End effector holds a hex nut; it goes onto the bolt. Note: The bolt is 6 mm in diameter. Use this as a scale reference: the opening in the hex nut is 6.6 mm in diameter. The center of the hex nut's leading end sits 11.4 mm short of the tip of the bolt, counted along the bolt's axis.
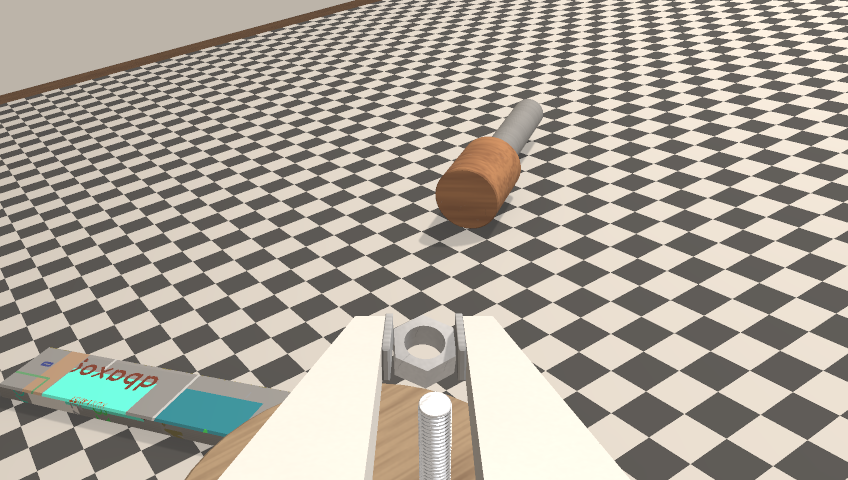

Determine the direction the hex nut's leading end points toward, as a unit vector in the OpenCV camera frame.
[-0.05, 0.69, 0.72]
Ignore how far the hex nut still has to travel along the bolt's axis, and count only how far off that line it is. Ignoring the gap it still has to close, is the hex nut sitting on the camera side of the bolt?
Yes
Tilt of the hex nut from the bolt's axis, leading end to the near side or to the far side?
far side
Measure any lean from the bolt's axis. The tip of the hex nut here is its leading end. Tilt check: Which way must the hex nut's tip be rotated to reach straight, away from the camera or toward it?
The tip must be rotated 9° toward the camera.
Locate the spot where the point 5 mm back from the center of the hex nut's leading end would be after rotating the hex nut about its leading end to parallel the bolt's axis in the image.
(422, 338)
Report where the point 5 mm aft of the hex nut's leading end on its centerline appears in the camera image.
(424, 342)
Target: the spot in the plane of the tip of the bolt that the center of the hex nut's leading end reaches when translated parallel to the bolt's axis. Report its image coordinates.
(423, 407)
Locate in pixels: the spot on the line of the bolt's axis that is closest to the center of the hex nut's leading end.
(435, 357)
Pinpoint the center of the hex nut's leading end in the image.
(423, 360)
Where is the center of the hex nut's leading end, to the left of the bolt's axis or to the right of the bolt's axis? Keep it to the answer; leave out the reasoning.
left
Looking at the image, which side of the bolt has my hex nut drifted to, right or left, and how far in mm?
Left, 2.0 mm
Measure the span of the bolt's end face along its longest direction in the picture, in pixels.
33
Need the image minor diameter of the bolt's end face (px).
26
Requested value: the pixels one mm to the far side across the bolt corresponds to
4.5
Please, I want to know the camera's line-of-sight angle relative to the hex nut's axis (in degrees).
35
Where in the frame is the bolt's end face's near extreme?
(435, 416)
